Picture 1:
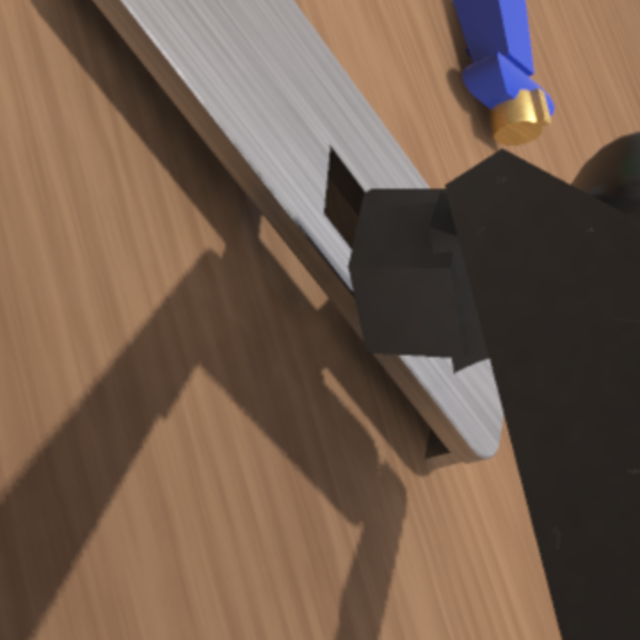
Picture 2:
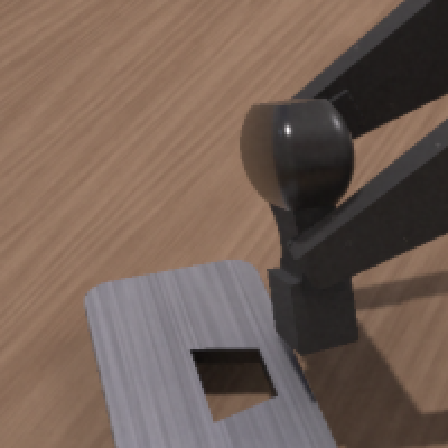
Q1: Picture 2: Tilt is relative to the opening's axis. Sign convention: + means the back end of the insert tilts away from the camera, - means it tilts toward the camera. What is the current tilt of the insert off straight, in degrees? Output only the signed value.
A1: +24
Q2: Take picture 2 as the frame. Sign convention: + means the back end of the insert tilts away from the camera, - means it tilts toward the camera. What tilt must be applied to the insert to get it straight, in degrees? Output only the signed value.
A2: -24
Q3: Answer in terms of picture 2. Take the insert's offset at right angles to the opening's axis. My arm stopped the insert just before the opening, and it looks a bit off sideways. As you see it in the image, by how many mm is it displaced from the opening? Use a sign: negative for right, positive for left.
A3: -20.4 mm
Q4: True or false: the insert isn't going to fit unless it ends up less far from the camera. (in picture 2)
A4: True
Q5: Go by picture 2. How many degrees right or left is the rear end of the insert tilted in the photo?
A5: 4° left.
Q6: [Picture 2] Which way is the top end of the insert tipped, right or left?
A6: It's tipped left.
